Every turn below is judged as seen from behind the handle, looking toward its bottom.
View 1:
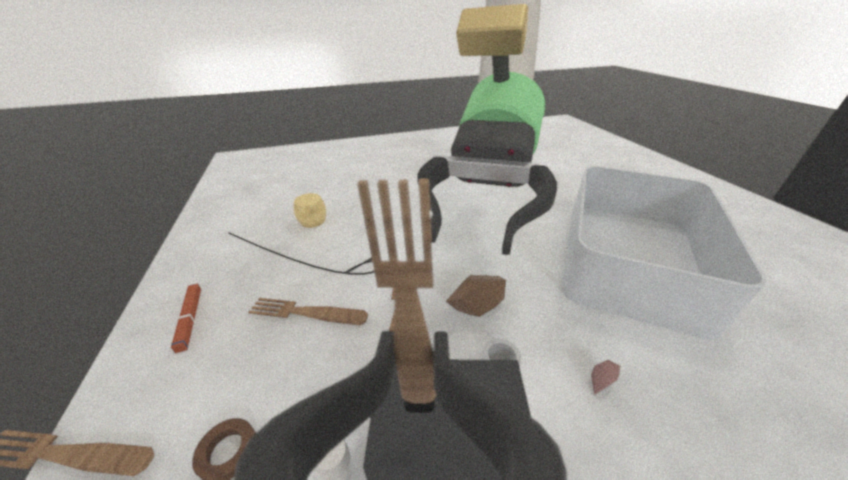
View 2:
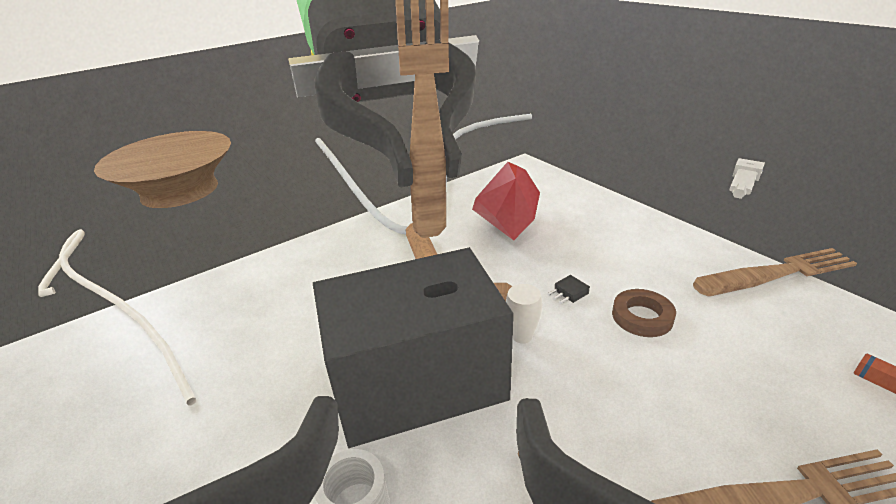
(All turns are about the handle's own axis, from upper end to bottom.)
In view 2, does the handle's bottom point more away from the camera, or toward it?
Away
